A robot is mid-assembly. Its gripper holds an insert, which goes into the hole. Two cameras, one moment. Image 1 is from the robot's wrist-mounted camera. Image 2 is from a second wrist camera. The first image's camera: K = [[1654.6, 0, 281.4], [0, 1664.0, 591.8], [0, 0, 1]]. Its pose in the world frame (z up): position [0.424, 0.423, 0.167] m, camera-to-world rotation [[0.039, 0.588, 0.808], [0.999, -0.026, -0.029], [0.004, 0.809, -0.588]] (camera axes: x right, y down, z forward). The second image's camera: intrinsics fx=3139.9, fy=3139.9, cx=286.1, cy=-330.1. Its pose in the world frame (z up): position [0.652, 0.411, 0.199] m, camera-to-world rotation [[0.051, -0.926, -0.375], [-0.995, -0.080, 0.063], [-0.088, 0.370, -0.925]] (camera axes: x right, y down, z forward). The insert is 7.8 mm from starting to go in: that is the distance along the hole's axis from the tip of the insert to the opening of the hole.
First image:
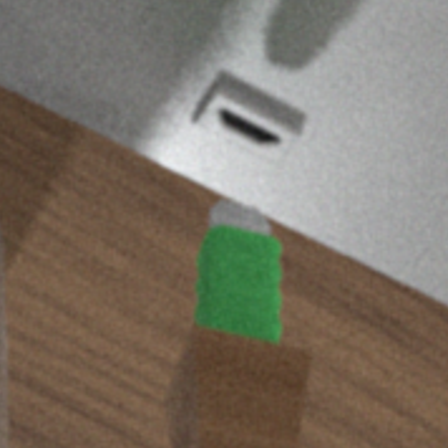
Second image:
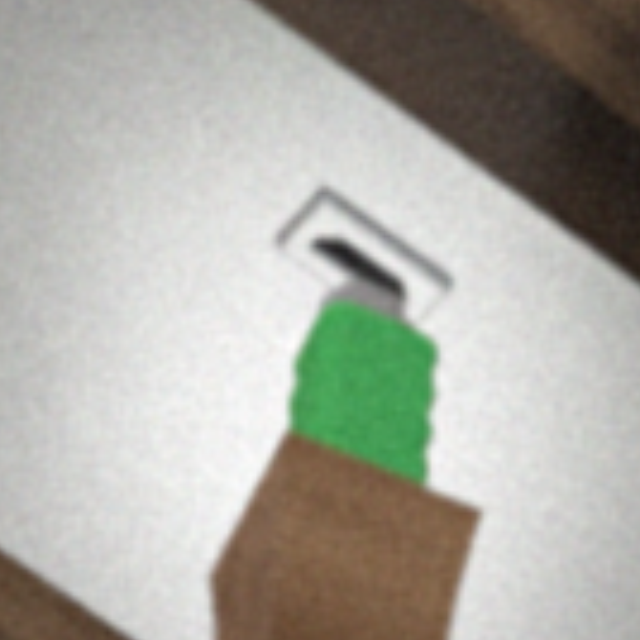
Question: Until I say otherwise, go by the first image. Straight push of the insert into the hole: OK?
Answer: No. Twist the insert 15° clockwise, as seen from its rear end. Shift the insert 0.7 mm right and 3.7 mm closer to the camera. Then slide it straight in.
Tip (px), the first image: [239, 205]
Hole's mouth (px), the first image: [247, 130]
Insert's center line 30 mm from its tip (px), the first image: [236, 415]
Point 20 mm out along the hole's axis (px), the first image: [245, 259]
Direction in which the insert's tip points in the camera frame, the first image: [-0.01, -0.80, 0.60]
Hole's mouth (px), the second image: [362, 270]
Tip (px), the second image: [373, 290]
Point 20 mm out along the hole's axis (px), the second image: [340, 453]
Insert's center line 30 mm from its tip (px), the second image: [337, 601]
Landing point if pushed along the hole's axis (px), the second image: [381, 224]
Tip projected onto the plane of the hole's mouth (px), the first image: [240, 157]

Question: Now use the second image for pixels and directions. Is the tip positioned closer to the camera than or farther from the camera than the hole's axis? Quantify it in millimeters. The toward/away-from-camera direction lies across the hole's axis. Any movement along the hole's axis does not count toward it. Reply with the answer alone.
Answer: Closer, 3.7 mm

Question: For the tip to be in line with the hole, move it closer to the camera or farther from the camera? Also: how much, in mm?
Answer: Farther, 3.7 mm
